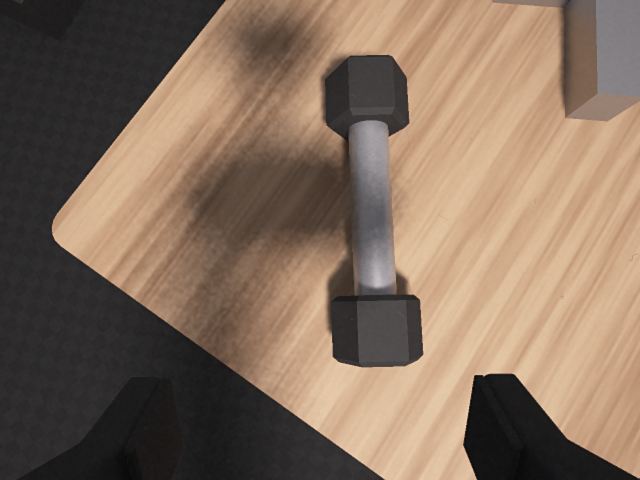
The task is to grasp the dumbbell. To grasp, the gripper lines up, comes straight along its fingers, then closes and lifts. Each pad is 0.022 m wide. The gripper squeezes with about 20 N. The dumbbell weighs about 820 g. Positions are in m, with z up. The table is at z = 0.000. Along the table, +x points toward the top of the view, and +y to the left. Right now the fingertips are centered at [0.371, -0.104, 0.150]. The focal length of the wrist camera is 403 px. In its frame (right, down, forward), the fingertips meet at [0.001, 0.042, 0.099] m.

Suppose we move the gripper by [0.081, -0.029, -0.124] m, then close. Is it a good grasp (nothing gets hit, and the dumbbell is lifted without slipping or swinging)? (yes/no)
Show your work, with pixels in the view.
Open fingertips: [311, 208] and [433, 206]
Their height above the table: 0.025 m
Way in: clear.
The fingers overlap it by 0.016 m from their tips.
Width at the pads: 0.023 m
Once gripped, the pads press on it head-on.
Weight: about 820 g
Center of mass: [371, 209]
The pads can hold that.
Answer: yes

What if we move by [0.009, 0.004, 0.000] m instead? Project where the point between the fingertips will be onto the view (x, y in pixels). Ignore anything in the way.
[305, 373]

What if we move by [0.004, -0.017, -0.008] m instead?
[386, 389]

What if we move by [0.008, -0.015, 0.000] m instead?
[381, 377]
